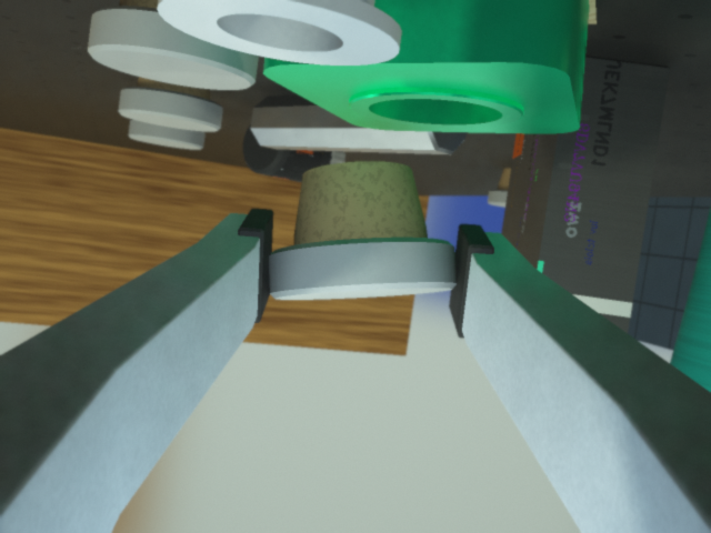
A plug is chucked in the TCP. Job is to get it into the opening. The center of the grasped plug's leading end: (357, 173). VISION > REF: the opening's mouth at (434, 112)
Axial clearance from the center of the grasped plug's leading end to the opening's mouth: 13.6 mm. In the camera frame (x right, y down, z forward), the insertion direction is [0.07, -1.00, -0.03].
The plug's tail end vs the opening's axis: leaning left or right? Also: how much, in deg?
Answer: Right, 7°

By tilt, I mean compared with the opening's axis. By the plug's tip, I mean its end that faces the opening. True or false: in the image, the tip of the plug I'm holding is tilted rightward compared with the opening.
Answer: False

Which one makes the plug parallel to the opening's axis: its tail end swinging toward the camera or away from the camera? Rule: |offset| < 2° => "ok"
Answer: Away

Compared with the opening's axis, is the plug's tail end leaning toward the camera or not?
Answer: Yes
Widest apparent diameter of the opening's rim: 134 px
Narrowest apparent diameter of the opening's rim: 25 px
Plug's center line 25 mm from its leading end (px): (363, 293)
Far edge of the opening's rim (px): (431, 124)
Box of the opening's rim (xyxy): [368, 98, 502, 124]
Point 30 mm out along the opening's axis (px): (423, 257)
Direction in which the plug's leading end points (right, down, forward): [-0.05, -1.00, 0.08]
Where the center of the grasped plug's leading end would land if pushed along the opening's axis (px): (361, 108)
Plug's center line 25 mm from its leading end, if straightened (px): (348, 293)
